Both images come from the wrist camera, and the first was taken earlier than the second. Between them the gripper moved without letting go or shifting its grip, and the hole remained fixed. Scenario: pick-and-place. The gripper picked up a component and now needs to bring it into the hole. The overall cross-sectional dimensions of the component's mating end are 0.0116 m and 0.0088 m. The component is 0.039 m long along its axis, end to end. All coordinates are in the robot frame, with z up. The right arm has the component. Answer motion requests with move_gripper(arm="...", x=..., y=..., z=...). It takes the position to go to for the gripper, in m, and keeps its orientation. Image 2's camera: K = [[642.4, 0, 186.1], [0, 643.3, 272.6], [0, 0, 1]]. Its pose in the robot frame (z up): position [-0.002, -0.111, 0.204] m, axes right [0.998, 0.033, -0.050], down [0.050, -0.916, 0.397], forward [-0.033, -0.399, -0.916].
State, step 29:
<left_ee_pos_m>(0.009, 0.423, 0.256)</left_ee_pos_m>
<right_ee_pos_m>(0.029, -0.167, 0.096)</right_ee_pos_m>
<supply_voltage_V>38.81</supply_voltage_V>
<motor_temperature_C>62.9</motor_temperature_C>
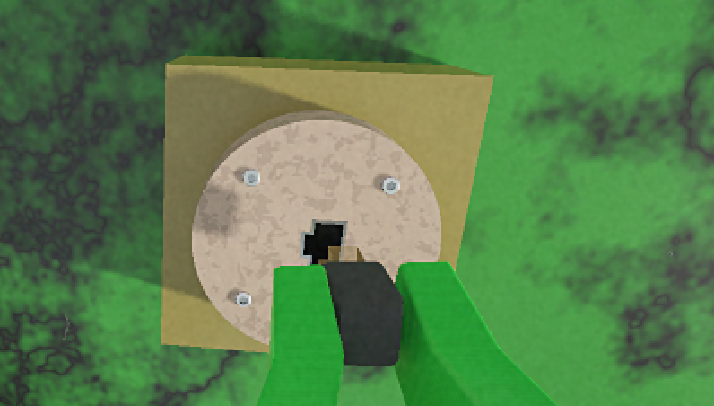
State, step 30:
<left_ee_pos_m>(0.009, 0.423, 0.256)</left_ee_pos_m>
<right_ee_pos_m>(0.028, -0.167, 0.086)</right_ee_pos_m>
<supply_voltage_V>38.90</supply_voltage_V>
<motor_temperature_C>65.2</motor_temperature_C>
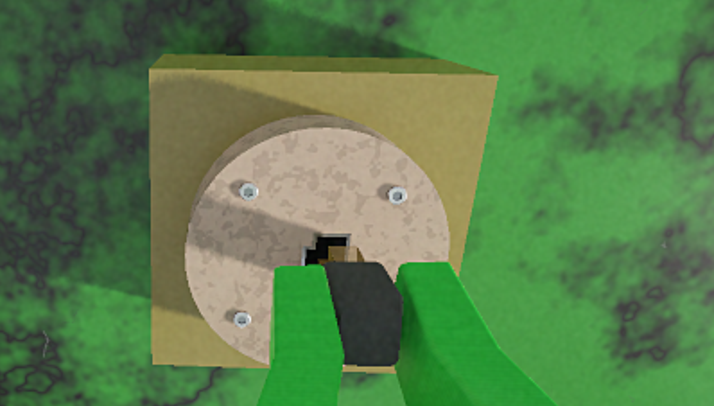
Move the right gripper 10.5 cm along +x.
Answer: move_gripper(arm="right", x=0.133, y=-0.167, z=0.086)
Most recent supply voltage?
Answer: 38.90 V
